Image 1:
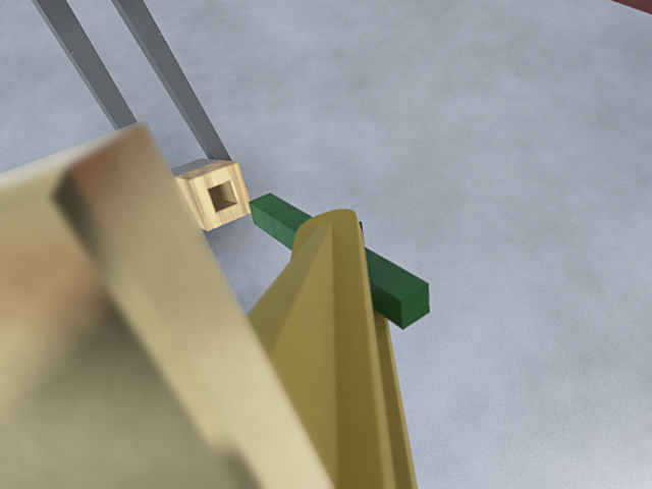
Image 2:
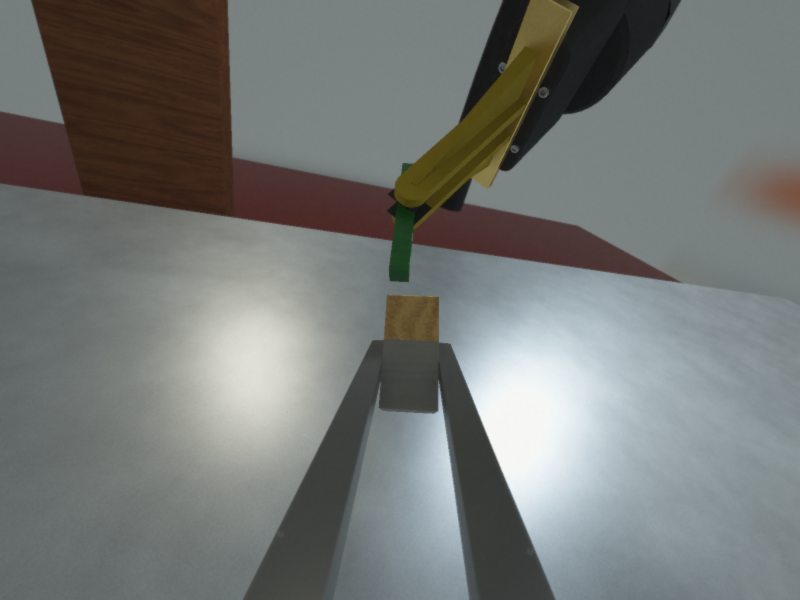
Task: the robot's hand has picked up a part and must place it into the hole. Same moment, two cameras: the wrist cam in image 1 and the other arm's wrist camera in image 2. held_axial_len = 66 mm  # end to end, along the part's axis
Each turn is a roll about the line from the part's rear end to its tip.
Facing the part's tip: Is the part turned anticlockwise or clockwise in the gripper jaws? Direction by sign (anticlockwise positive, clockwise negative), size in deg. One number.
+6

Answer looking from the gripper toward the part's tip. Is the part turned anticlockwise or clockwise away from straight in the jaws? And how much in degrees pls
Clockwise, 6°

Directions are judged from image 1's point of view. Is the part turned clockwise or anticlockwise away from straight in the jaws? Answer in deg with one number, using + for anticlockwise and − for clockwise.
-6
